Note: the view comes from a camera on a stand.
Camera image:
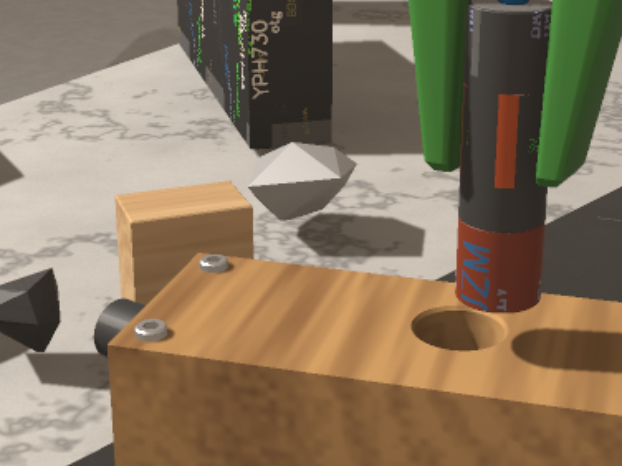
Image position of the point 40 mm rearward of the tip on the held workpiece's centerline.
(509, 65)
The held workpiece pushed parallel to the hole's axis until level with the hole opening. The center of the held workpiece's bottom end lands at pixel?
(495, 344)
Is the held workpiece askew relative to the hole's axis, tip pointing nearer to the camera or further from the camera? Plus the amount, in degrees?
Nearer, 1°
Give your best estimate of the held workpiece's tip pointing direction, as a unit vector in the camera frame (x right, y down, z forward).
[-0.02, 0.95, 0.30]
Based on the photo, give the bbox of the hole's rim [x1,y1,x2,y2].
[414, 307, 504, 348]
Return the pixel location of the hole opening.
(459, 327)
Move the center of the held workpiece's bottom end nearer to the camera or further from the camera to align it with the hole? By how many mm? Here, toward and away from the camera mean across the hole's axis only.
Further, 5 mm
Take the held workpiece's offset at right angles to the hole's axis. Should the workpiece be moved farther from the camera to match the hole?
Yes
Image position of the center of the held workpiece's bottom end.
(497, 296)
